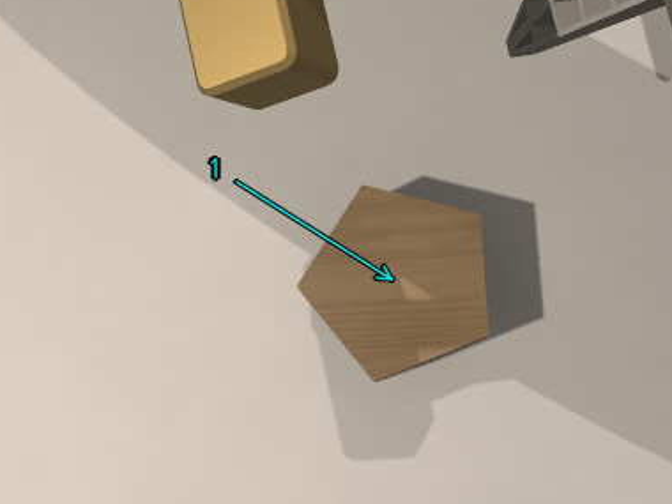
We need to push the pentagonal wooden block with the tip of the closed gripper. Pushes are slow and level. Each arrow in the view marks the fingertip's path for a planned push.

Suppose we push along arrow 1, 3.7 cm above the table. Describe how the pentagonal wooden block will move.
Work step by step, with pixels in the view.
The push goes from (236, 181) to (391, 279).
In the view, it goes mostly right.
The center of mass is at (401, 284). Projected to the push's height, it's at (400, 280).
The push's line passes through the center of mass.
Pushing right, through the center of mass, slides it with almost no turn.
Answer: It slides along with almost no turn.
